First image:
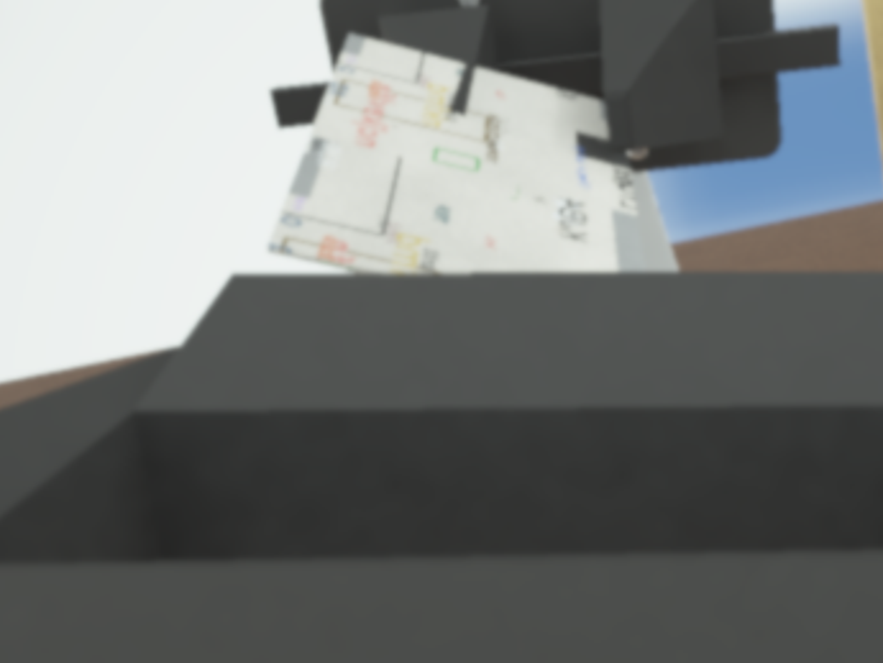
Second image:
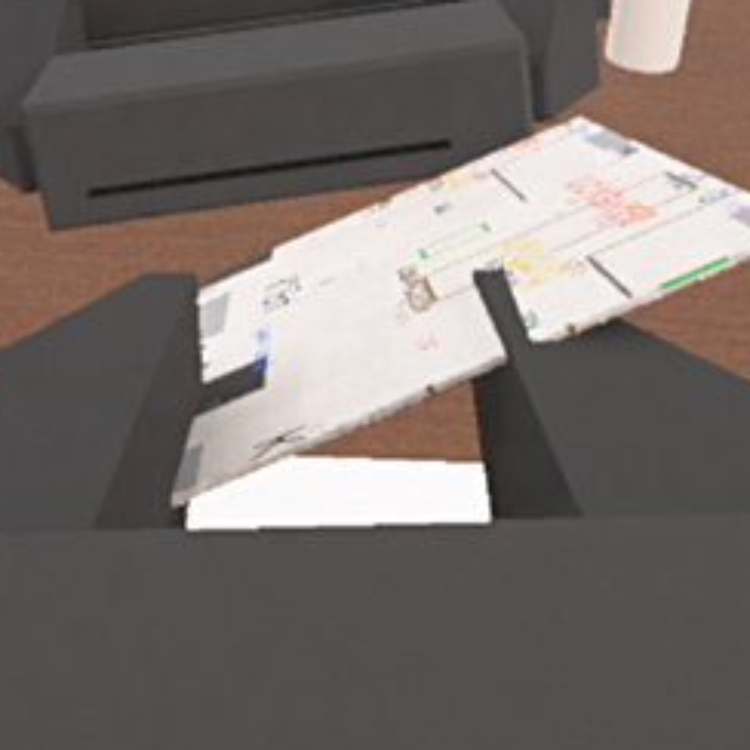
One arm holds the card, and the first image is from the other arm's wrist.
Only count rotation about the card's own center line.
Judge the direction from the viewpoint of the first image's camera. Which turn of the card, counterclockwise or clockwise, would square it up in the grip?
Counterclockwise

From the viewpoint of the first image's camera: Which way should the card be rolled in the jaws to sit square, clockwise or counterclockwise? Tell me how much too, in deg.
Counterclockwise, 23°

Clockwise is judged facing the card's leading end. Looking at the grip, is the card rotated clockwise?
Yes

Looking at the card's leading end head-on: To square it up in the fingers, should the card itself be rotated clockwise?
No
